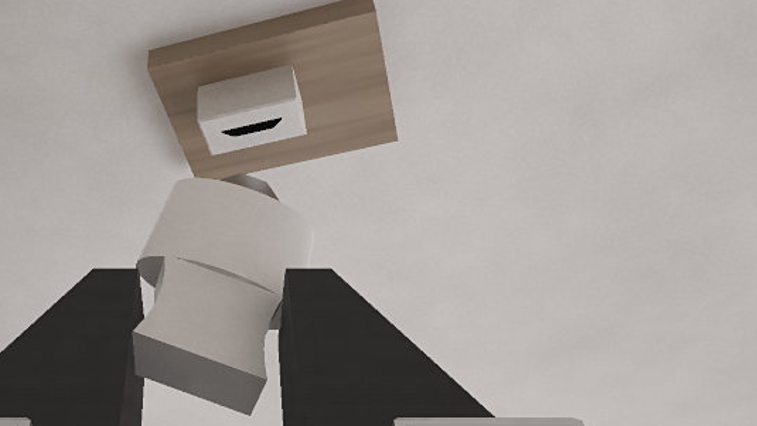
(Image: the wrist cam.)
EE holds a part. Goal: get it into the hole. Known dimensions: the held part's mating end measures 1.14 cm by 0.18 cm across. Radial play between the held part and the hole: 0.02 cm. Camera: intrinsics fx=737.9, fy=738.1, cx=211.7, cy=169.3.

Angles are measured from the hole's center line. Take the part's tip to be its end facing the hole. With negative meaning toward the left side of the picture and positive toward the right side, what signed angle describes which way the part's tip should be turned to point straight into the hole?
-11°

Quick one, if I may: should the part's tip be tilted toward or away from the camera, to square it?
Toward

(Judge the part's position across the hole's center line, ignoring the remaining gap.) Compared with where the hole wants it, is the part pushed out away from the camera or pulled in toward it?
Pulled in

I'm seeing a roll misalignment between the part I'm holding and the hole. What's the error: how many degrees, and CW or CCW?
31° CW
